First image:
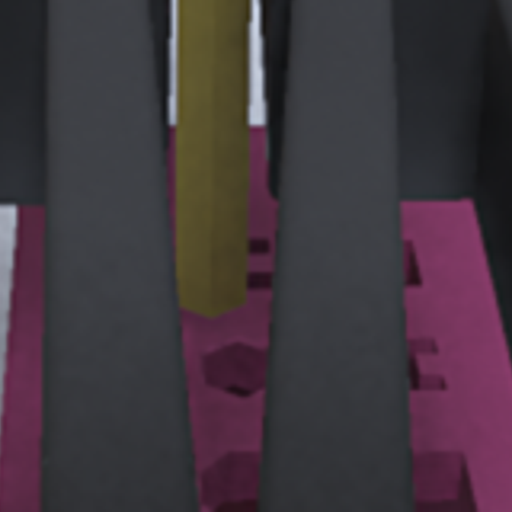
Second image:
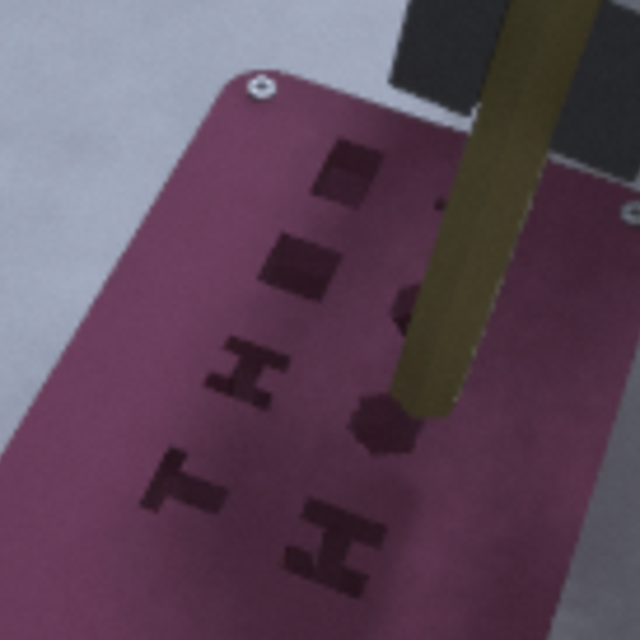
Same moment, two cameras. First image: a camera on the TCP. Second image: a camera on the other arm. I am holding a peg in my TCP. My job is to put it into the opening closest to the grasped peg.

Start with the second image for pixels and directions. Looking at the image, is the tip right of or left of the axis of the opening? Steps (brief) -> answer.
Tip at (425,390), opening at (385,423)
Gap along the axis ≈ 10.1 mm
Pushed straight in, it lands at (413,436)
Its miss has a component of 30.5 px right
Scale that way ≈ 8.21 px/mm
Offset = 30.5 / 8.21 = 3.7 mm
Final answer: Right
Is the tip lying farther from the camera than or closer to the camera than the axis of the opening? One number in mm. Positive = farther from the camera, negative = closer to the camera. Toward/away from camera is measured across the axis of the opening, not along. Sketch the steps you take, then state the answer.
The second image: tip at (425,390), opening at (385,423)
The first image: tip at (211,290), opening at (240,366)
Let g be the gap along the axis, d the offset away from the second image's camera, and s the offset to the right in the second image
s ≈ 3.7 mm
In the second image it looks 4.8 mm out along the axis: 0.55 g + 0.83 d - 0.01 s = 4.8
In the first image it looks 7.7 mm out along the axis: 0.77 g - 0.62 d - 0.16 s = 7.7
Solving: g = 10.1 mm, d = -0.9 mm
Final answer: -0.9
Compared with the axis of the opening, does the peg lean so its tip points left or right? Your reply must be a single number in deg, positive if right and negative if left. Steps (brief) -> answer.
Tip at (425,390)
50 mm back along its center line: (528,88)
If it were straight, that would be at (498,95)
The difference has a component of 28.1 px right
At about 10.6 px/mm, that's 28.1 / 10.6 = 2.7 mm
Its tail end leans asin(2.7 / 50) = 3° that way, so its tip points left
Final answer: -3
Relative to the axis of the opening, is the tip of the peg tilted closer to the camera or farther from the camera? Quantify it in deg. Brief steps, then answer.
If it were straight, the peg would be seen about 35° from end-on
It's seen about 37° from end-on
Its tail end leans 37 - 35 = 2° farther from the camera, so its tip points closer to the camera
Final answer: 2 deg closer
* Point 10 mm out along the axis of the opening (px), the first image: (245,292)
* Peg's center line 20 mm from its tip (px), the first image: (212,139)
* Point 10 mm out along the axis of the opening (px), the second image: (395,377)
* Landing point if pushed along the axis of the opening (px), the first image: (206,364)
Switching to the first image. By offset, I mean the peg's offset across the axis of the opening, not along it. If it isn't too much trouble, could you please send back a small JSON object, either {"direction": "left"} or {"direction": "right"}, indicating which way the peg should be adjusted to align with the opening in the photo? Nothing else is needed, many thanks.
{"direction": "right"}
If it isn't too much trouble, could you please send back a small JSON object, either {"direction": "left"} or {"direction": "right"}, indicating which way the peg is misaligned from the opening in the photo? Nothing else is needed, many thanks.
{"direction": "left"}
